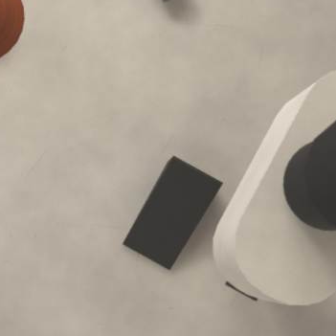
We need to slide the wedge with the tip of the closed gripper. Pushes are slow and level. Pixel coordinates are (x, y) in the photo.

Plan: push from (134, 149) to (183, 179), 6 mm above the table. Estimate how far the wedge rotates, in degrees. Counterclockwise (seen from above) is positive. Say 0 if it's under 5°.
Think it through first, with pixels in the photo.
In the photo, it goes mostly right.
The center of mass is at (176, 202).
The push's line passes above the center of mass.
Pushing right, above the center of mass, turns it clockwise.
Answer: -23
